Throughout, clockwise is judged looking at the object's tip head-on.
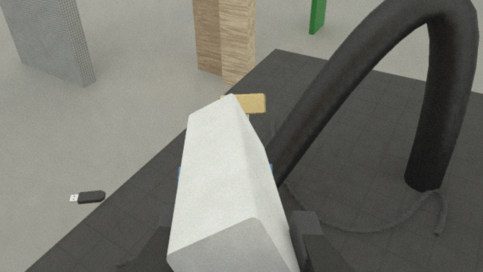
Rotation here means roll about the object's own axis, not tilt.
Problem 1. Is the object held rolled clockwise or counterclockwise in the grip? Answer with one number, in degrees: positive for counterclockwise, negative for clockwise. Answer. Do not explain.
-30.5
